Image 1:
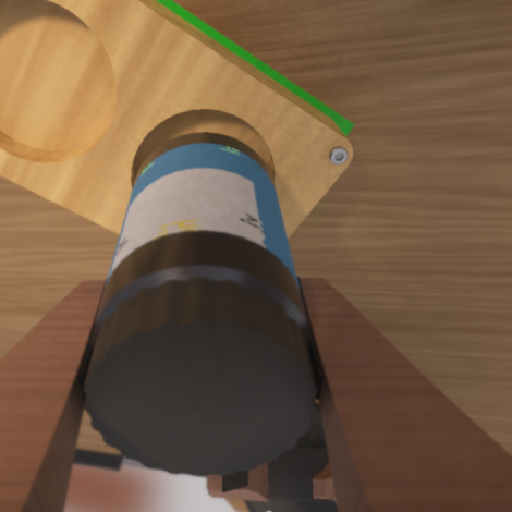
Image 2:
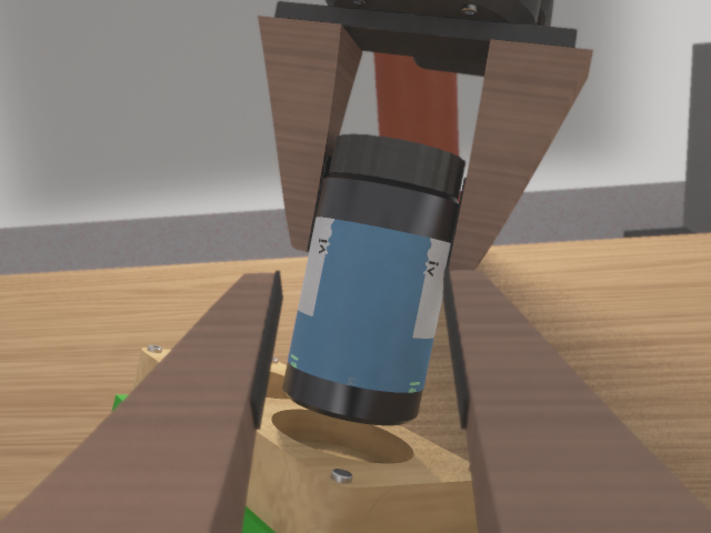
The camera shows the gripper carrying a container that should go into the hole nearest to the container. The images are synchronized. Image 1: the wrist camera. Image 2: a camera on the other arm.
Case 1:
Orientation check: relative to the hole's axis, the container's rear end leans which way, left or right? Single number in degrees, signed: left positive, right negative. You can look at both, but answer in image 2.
+3
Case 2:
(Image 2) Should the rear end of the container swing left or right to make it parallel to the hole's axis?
right
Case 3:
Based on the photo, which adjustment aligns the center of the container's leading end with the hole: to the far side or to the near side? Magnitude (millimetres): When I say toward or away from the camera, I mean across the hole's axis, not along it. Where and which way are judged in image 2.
far side, 1.3 mm
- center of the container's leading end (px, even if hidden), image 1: (204, 198)
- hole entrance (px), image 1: (203, 181)
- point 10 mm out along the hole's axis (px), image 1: (204, 194)
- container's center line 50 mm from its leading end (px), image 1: (202, 294)
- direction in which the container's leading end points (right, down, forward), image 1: [0.02, -0.58, 0.82]
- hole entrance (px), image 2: (342, 434)
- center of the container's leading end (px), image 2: (349, 405)
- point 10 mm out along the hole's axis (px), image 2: (350, 404)
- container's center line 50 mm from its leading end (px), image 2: (379, 255)
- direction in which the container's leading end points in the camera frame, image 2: [-0.20, 0.98, 0.02]
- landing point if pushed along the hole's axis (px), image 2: (341, 434)
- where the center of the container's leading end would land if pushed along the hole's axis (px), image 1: (203, 184)
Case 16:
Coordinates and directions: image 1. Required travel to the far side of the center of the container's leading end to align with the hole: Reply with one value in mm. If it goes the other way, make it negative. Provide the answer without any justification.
-1.4
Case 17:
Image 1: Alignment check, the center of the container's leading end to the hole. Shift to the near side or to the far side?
near side
